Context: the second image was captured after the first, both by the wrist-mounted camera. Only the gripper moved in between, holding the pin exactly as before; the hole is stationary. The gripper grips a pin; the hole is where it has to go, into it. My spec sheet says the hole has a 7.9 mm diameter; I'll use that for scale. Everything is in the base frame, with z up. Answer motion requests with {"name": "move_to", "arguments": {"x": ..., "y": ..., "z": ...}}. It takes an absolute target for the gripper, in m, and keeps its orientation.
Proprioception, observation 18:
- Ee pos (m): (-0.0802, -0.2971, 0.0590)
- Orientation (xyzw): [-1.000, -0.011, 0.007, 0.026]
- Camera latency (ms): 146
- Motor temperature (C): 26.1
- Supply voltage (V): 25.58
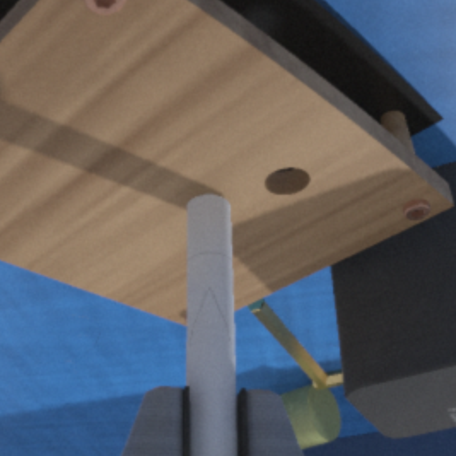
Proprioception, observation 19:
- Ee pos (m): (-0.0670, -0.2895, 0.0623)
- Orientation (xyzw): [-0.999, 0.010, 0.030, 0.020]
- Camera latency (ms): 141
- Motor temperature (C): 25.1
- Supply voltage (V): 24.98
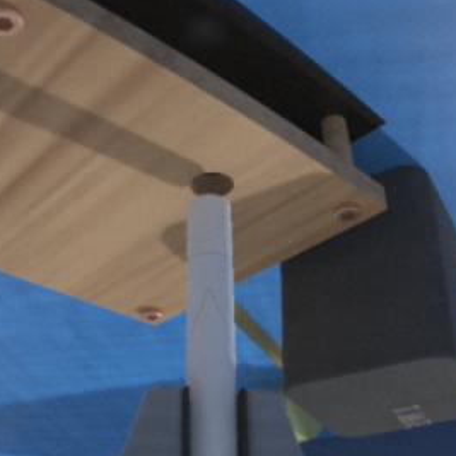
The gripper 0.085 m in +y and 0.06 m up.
{"name": "move_to", "arguments": {"x": -0.0670, "y": -0.2045, "z": 0.1223}}
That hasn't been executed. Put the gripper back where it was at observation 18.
{"name": "move_to", "arguments": {"x": -0.0802, "y": -0.2971, "z": 0.0590}}
